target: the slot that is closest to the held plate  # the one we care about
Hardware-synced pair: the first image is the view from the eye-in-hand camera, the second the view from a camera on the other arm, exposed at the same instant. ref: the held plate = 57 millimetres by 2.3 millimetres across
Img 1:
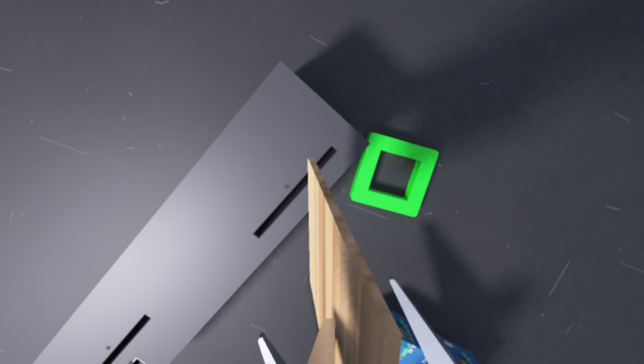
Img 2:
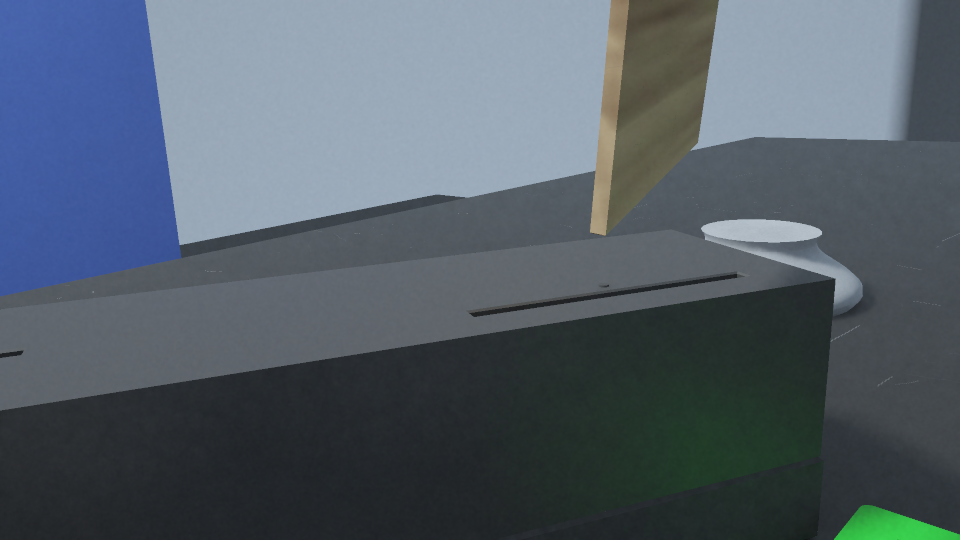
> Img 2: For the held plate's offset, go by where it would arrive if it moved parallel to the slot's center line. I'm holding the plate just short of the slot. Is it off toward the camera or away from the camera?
It's off toward the camera.

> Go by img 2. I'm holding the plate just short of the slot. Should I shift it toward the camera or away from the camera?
I should shift it away from the camera.

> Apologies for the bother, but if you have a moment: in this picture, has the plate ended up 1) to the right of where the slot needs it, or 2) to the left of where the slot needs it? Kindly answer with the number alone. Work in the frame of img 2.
1

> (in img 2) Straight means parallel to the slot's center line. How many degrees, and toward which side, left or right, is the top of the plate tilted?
5 degrees, right

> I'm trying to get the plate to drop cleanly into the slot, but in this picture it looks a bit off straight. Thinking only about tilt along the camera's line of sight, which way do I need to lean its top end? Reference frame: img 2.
Away from the camera

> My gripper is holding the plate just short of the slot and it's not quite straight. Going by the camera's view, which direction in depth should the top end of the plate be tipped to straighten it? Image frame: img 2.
Away from the camera
